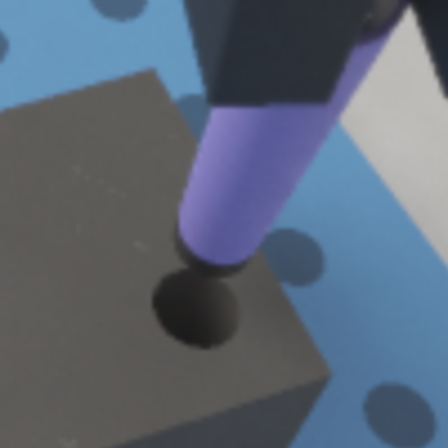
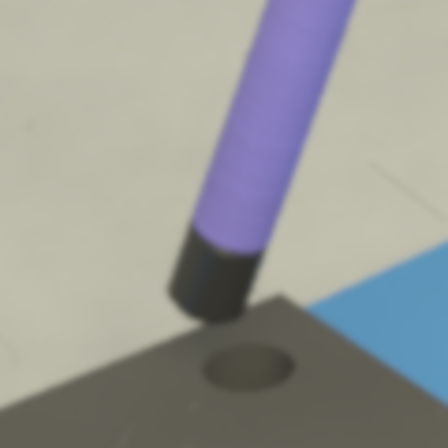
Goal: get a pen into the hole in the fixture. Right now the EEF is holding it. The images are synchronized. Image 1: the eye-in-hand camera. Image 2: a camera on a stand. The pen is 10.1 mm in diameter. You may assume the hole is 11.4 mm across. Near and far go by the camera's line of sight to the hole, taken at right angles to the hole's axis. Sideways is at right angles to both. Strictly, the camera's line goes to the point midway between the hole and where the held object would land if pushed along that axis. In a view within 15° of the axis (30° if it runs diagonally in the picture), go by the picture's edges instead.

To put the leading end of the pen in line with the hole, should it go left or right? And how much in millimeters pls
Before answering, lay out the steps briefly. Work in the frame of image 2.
Lower end at (203, 305), hole at (248, 367)
Gap along the axis ≈ 9.4 mm
Pushed straight in, it lands at (208, 371)
Its miss has a component of 40.2 px left
Scale that way ≈ 8.15 px/mm
Offset = 40.2 / 8.15 = 4.9 mm
So: right, 4.9 mm

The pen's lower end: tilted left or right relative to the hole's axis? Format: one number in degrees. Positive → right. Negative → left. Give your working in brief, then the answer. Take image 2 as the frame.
Lower end at (203, 305)
30 mm back along its center line: (274, 104)
If it were straight, that would be at (188, 88)
The difference has a component of 85.1 px right
At about 8.36 px/mm, that's 85.1 / 8.36 = 10.2 mm
Its top leans asin(10.2 / 30) = 20° that way, so its lower end points left
So: -20

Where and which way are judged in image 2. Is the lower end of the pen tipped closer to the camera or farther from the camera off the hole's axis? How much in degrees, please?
farther, 4 degrees
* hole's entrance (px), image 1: (196, 307)
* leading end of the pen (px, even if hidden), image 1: (213, 240)
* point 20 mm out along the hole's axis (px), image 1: (227, 232)
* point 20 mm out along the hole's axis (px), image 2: (238, 226)
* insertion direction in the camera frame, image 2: [0.06, 0.91, 0.41]
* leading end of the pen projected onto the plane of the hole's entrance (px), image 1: (199, 274)
